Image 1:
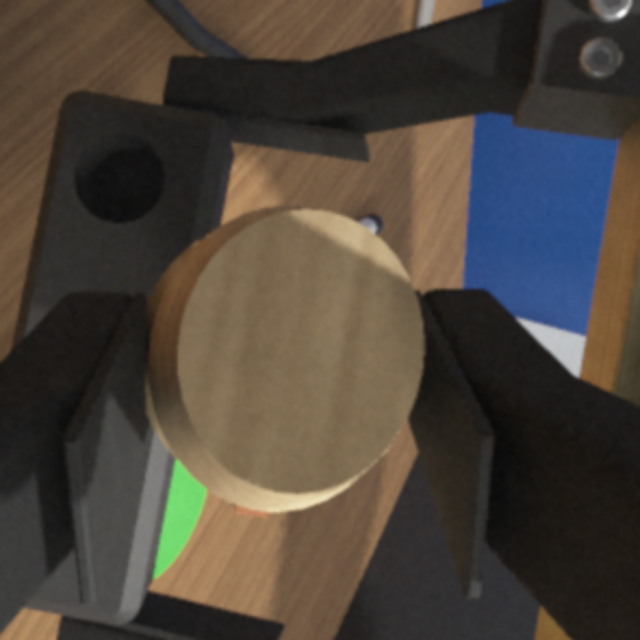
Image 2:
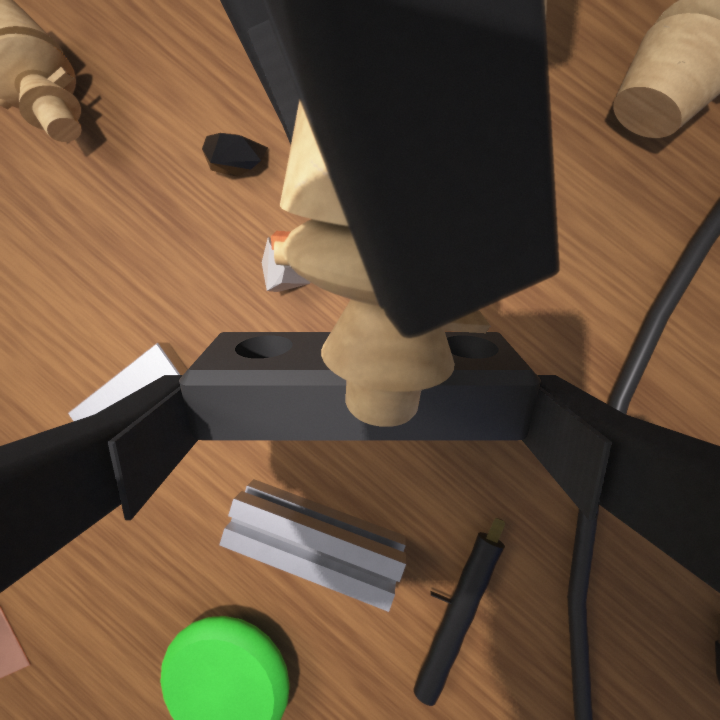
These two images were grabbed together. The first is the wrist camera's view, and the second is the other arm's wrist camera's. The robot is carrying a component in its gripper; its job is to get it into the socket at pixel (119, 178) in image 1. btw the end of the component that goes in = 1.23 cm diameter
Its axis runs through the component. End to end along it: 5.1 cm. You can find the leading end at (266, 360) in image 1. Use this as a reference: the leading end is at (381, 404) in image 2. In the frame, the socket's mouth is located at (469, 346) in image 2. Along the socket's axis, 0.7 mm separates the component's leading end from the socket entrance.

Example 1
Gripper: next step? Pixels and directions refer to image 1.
Tilt the component's rear end 4° to the left and 3° toward the bottom of the picture, pivoting on its leading end. Move the component 21.1 mm to the left and 26.0 mm toward the top of the picture. Then guide it straight in.
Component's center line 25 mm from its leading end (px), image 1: (279, 356)
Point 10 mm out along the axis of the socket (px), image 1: (104, 164)
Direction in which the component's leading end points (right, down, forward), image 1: [-0.08, 0.11, 0.99]
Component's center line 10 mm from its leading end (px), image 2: (387, 352)
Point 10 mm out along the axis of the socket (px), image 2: (475, 304)
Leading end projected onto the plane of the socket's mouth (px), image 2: (381, 407)
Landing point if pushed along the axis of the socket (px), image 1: (266, 360)
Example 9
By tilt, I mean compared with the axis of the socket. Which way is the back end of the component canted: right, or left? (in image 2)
It's canted right.
